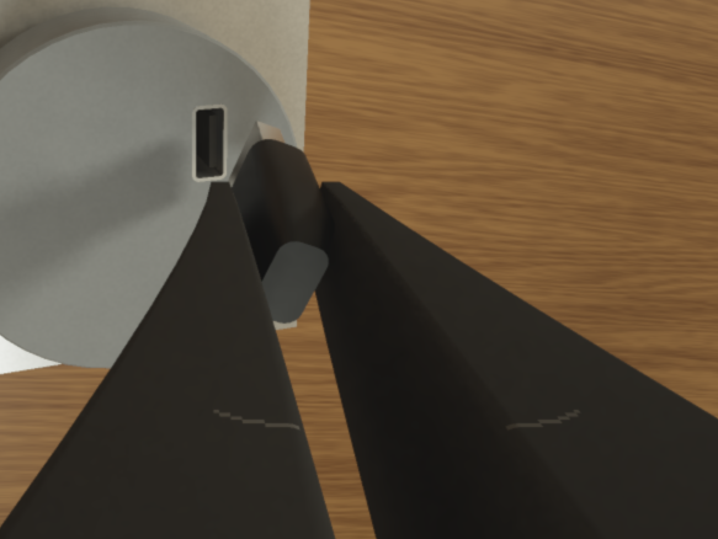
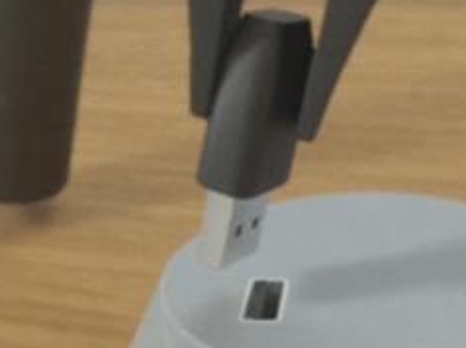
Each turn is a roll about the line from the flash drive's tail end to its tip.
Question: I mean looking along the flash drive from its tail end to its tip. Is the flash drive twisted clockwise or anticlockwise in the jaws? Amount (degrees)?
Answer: 21.0° clockwise
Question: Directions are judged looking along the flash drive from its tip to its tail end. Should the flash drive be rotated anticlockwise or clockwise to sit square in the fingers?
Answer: clockwise
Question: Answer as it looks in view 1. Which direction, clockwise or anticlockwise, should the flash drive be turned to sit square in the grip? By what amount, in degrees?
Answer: 21.0° anticlockwise
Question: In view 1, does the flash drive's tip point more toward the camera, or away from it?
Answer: away
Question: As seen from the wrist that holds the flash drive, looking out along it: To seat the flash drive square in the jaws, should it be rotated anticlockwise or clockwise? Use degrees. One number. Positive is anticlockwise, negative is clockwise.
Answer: 21.0
